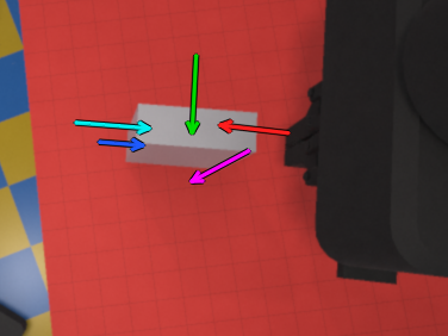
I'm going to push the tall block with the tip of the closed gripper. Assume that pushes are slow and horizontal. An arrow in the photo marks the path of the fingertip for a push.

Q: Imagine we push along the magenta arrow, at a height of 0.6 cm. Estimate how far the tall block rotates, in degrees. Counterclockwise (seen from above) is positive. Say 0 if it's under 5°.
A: -22

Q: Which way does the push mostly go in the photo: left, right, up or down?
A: left

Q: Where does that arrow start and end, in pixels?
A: From [248, 151] to [192, 181]
